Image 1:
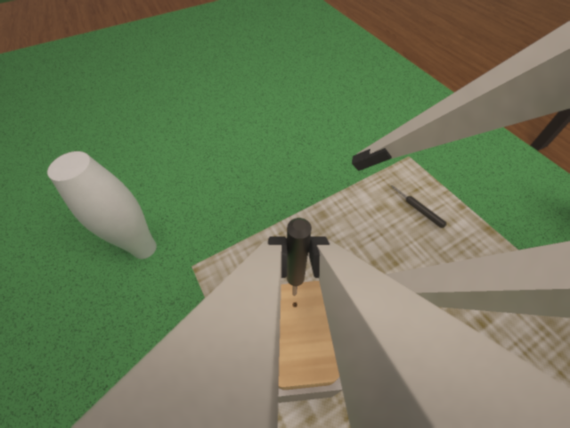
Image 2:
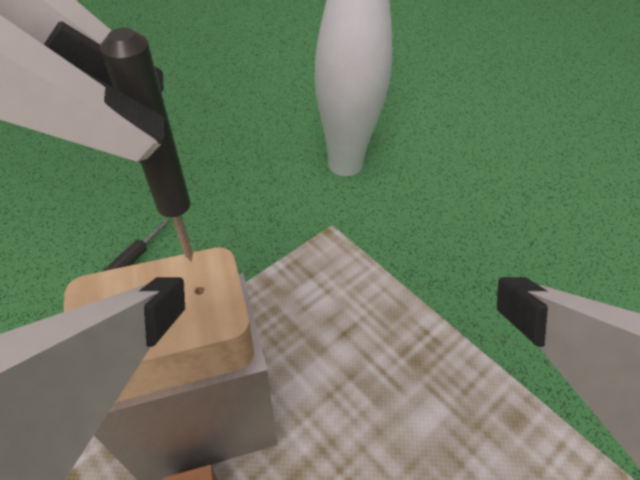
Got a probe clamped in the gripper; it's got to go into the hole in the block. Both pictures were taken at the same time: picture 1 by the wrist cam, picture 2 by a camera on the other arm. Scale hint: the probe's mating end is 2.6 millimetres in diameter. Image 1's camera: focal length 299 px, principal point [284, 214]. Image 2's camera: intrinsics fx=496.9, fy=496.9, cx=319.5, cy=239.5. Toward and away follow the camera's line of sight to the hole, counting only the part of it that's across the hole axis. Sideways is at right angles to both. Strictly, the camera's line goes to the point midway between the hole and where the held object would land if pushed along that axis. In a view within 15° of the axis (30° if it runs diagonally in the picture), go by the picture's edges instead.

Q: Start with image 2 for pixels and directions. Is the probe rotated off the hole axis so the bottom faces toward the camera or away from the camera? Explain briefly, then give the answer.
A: If it were straight, the probe would be seen about 39° from end-on
It's seen about 37° from end-on
Its rear end leans 39 - 37 = 2° toward the camera, so its bottom points away from the camera
Answer: away
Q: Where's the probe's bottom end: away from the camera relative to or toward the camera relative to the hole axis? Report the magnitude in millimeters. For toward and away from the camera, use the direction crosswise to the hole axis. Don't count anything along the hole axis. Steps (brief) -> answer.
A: Image 2: bottom at [191, 261], hole at [199, 289]
Image 1: bottom at [294, 295], hole at [294, 304]
Let g be the gap along the axis, d the offset away from image 2's camera, and s the offset to the right in image 2
s ≈ 0.0 mm
In image 2 it looks 8.6 mm out along the axis: 0.59 g + 0.81 d = 8.6
In image 1 it looks -0.1 mm across the axis (right is positive): -0.99 d - 0.15 s = -0.1
Solving: g = 14.4 mm, d = 0.1 mm
Answer: away, 0.1 mm
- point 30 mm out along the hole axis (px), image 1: [293, 285]
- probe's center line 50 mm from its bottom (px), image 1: [297, 253]
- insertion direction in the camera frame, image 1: [0.04, 0.56, 0.83]
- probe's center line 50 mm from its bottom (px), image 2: [149, 127]
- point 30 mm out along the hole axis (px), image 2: [181, 227]
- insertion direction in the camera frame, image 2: [-0.02, 0.64, 0.77]
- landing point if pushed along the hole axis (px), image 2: [199, 289]
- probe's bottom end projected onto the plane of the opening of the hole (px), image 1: [294, 304]
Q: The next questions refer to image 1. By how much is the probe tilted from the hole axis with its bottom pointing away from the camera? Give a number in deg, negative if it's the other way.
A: 0
